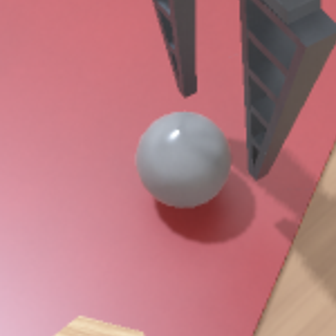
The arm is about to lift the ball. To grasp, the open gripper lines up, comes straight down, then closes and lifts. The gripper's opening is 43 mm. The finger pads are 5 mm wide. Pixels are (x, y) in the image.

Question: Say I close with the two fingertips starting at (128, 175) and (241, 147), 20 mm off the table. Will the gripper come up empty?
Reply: No
